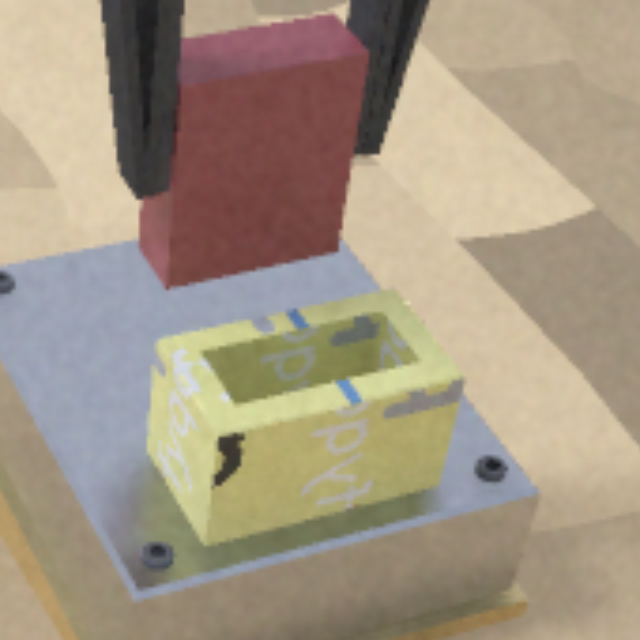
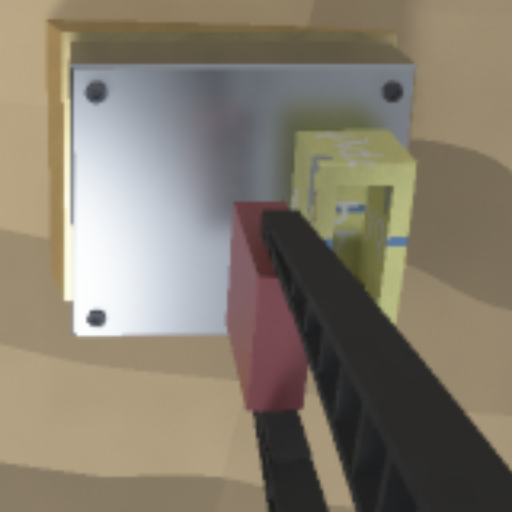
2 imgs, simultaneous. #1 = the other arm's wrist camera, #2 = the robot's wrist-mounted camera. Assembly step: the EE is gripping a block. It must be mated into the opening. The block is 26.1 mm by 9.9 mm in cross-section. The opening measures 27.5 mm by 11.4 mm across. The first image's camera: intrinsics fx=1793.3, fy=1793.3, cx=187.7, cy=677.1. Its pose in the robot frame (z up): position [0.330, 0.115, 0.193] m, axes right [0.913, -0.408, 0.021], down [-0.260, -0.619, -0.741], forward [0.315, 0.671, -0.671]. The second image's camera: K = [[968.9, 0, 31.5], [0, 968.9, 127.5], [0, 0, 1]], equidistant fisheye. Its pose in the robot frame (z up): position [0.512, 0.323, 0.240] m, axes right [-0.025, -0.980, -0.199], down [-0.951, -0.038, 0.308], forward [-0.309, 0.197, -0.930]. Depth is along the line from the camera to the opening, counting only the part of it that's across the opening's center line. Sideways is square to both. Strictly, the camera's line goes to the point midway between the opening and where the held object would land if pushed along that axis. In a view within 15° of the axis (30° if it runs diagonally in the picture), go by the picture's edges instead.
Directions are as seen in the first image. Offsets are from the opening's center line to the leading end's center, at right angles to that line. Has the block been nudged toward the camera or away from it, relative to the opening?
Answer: Away from it
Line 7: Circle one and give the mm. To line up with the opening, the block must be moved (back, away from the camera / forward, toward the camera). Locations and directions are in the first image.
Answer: Forward, toward the camera, 17.9 mm
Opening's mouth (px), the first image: (311, 356)
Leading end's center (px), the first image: (238, 250)
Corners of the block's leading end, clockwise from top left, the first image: (138, 248), (306, 213), (337, 253), (166, 290)
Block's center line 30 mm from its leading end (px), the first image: (259, 54)
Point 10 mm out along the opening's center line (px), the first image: (321, 295)
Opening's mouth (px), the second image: (359, 250)
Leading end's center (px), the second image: (254, 263)
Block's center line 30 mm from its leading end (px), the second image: (281, 344)
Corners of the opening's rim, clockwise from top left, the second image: (337, 185), (393, 185), (378, 310), (324, 312)
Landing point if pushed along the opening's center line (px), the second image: (253, 257)
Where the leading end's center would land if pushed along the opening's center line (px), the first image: (236, 264)
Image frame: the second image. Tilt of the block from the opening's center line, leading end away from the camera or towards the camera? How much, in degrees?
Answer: 0 deg
